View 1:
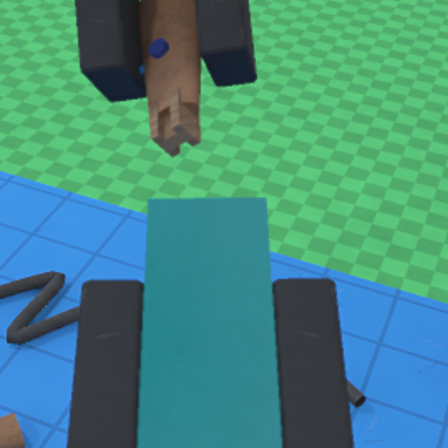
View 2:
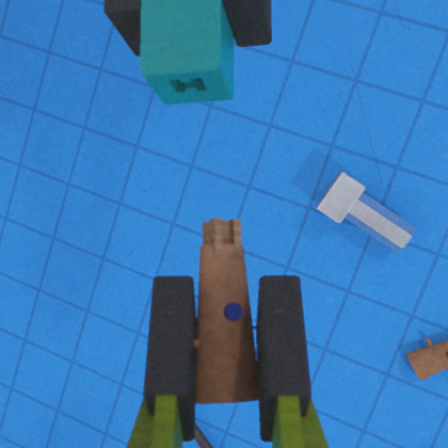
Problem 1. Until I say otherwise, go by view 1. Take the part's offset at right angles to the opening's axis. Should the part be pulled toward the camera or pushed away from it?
pulled

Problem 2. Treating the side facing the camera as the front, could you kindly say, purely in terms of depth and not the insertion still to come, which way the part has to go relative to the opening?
Toward the front

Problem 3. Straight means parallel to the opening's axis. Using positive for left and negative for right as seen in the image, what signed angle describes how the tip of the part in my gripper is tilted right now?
-2°

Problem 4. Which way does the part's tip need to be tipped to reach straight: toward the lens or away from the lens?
Toward the lens, by 2°.

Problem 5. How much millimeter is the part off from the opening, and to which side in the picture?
5.0 mm to the left

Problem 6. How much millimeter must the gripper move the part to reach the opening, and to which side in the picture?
5.0 mm to the right
